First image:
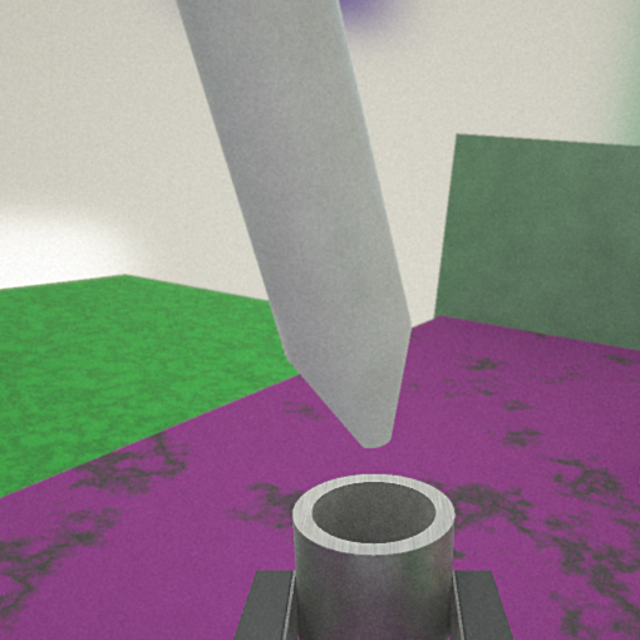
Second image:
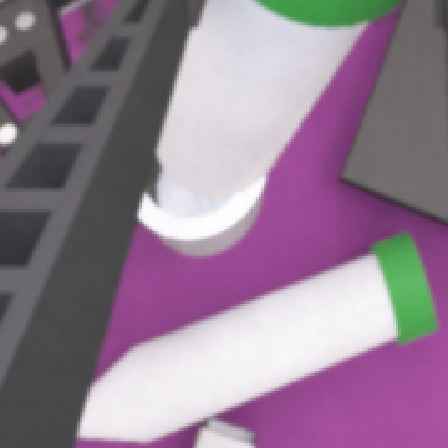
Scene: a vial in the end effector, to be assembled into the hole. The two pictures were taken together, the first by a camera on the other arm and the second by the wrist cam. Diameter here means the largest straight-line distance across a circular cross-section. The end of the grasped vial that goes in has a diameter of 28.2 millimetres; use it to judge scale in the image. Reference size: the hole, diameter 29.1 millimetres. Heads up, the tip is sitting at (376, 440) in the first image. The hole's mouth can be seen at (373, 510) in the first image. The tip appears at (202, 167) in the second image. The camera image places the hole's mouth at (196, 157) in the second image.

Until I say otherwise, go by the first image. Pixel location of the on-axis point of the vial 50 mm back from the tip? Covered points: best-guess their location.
(318, 226)
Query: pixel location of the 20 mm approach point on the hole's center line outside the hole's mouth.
(373, 431)
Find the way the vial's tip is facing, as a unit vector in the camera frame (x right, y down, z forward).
[0.23, 0.89, 0.39]
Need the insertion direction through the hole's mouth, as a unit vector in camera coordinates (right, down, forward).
[0.00, 0.93, 0.36]
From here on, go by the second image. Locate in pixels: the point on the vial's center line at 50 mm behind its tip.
(240, 89)
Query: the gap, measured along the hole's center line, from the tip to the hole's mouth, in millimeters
15.4 mm
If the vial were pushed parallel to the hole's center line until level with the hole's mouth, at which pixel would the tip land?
(204, 176)
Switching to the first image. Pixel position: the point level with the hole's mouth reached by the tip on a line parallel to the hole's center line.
(376, 499)
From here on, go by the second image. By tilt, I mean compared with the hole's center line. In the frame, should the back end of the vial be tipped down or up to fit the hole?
down
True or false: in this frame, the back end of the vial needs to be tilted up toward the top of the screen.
False
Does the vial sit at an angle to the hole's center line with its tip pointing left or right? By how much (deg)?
left, 10 degrees
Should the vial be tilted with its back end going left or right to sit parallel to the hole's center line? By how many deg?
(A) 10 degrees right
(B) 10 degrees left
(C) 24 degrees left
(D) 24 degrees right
B
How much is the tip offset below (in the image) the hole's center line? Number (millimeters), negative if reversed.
4.5
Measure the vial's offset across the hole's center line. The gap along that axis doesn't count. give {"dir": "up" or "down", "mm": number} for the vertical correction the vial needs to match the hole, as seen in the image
{"dir": "up", "mm": 4.5}
